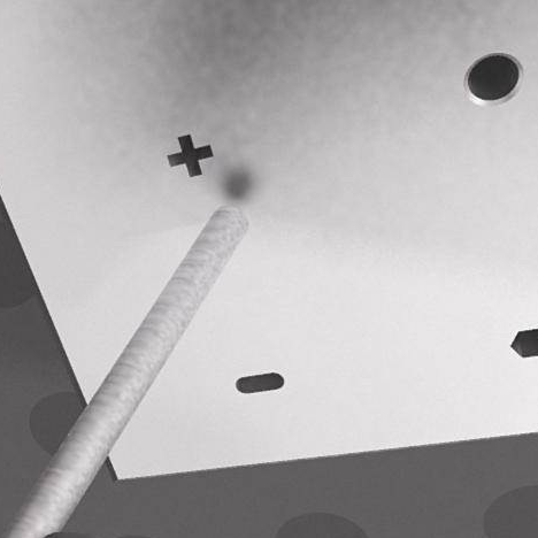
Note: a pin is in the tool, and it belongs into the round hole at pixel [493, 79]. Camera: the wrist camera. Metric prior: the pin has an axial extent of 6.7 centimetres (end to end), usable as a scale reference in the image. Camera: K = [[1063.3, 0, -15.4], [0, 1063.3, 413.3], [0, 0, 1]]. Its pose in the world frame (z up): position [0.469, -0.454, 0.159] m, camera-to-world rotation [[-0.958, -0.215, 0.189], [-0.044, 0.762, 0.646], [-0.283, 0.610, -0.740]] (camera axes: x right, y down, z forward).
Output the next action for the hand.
Tilt the pin's tail end 17° right and 13° to the near side, pivoting on its leading end. Move the pin 25 mm right and 13 mm to the near side. Then slide it straight in.
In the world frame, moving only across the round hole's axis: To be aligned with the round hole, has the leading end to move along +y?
No
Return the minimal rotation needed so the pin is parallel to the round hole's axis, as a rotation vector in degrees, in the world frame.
[15, -15, 0]
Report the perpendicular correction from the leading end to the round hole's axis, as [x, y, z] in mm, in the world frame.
[-21.4, -17.7, 0.0]
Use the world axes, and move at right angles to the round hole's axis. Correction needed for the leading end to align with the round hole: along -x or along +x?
-x
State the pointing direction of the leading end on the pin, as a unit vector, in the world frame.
[-0.25, -0.26, -0.93]
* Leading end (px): (230, 221)
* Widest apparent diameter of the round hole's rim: 53 px
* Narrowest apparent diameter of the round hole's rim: 43 px
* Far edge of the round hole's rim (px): (490, 102)
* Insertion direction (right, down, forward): [0.28, -0.61, 0.74]
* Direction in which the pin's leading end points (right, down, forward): [0.51, -0.72, 0.47]
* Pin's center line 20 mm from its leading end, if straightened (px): (206, 322)
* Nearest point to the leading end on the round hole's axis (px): (496, 96)
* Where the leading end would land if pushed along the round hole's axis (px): (234, 204)
